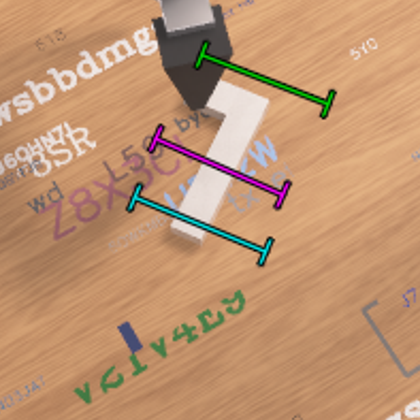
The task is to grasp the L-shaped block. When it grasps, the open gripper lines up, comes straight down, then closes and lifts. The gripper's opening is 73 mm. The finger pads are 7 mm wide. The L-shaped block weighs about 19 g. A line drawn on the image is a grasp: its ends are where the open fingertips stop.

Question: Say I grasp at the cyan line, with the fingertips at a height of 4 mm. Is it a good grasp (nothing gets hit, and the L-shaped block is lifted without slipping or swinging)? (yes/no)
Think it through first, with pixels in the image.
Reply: Open fingertips: (134, 197) and (265, 251)
Way in: clear.
The fingers overlap it by 7 mm from their tips.
Width at the pads: 16 mm
Once gripped, the pads press on it head-on.
Weight: about 19 g
Center of mass: (219, 148), 41 mm horizontally from the middle of where it's gripped
The pads can hold that.
Answer: yes
